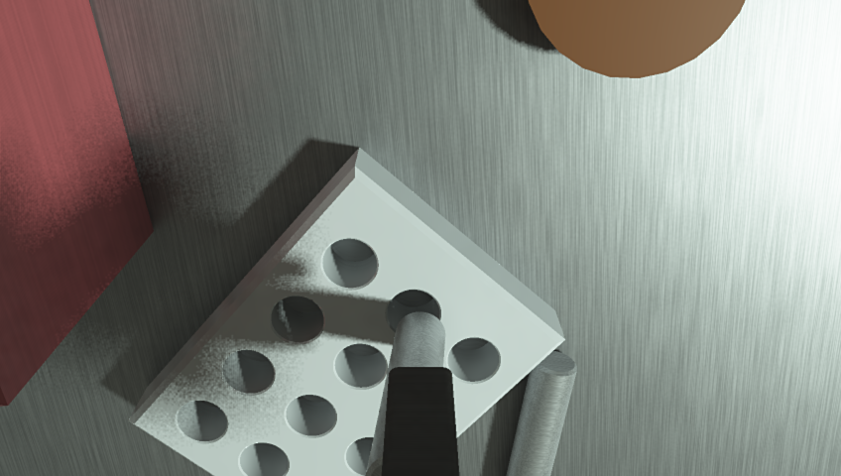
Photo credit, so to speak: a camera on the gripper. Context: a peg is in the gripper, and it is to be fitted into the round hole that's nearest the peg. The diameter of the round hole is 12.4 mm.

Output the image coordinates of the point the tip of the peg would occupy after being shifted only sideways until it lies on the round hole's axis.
(413, 319)
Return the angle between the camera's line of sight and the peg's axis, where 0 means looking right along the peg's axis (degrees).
27.8
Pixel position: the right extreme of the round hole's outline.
(439, 313)
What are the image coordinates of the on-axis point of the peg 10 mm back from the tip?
(417, 353)
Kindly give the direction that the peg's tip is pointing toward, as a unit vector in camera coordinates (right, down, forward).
[0.07, -0.35, 0.93]
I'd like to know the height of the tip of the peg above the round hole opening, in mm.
2.4
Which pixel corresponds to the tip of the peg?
(420, 332)
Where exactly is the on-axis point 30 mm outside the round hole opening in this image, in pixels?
(412, 387)
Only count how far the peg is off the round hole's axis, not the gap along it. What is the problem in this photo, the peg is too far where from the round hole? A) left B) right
B
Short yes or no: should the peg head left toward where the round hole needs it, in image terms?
Yes
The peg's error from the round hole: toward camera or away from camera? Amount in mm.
Away from camera, 3.7 mm.
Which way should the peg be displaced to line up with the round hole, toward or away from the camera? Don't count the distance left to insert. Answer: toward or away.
toward
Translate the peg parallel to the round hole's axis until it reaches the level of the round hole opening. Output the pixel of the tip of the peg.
(420, 327)
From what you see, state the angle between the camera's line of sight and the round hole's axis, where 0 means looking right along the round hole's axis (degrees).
28.6
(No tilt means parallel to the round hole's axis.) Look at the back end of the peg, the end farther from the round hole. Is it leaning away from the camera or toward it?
Toward it
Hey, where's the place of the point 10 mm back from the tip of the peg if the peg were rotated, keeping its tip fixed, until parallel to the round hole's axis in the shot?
(421, 355)
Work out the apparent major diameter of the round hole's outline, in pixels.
53
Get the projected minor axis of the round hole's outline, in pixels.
46
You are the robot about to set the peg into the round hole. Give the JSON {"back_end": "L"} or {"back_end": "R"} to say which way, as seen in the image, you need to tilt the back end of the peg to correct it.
{"back_end": "R"}
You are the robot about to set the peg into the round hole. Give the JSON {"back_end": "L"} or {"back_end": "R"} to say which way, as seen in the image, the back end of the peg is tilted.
{"back_end": "L"}
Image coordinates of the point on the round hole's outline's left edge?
(386, 313)
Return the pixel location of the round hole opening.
(413, 313)
